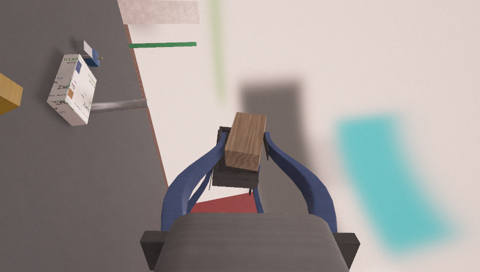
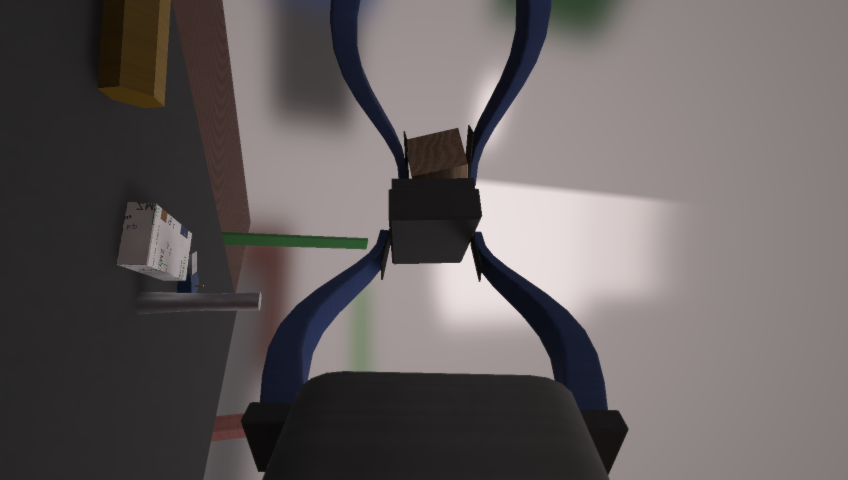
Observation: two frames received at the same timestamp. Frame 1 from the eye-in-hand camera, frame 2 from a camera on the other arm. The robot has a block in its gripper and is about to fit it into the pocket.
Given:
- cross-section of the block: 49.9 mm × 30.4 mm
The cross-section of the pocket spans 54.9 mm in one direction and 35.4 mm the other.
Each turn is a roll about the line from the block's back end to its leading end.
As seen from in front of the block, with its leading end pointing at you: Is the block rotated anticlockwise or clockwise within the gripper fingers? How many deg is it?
anticlockwise, 11.0 degrees
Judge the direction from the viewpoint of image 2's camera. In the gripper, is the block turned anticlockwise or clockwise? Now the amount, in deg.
anticlockwise, 11.0 degrees
